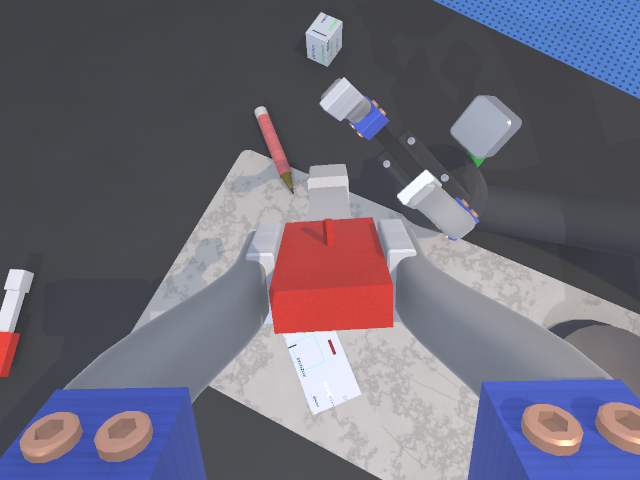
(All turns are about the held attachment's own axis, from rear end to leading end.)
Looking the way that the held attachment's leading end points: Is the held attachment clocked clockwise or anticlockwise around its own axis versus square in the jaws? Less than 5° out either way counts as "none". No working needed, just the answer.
none
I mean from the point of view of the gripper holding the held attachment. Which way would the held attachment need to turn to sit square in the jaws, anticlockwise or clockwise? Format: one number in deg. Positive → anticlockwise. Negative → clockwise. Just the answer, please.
-2
